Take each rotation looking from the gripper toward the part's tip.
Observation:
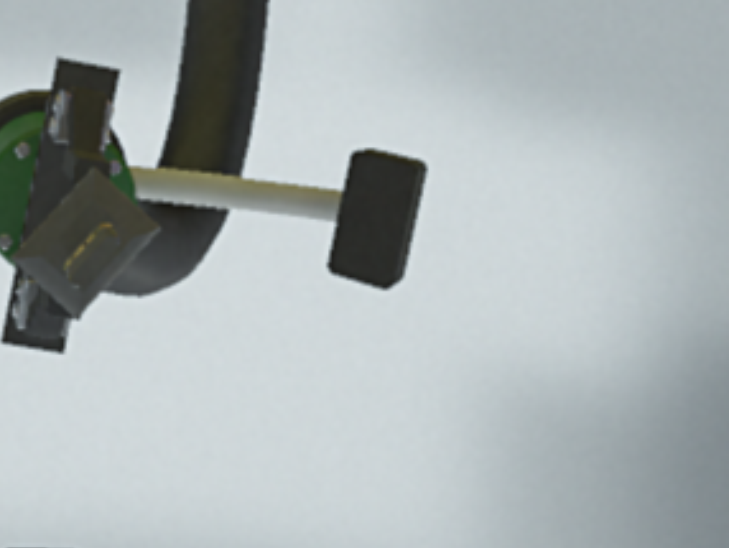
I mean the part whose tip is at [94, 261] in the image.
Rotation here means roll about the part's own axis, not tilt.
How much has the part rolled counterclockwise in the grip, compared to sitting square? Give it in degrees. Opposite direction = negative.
32

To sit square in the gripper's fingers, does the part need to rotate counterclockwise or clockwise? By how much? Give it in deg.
32° clockwise

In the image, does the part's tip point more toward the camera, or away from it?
toward
